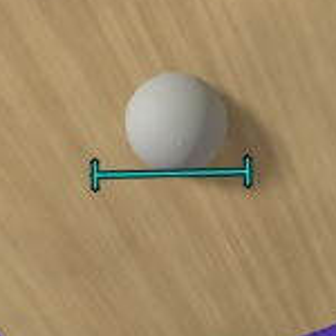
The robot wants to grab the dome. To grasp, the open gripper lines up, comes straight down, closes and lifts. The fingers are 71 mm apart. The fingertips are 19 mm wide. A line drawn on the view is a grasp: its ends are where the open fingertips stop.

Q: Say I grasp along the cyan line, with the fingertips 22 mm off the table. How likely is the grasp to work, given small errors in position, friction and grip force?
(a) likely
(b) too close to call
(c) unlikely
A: c
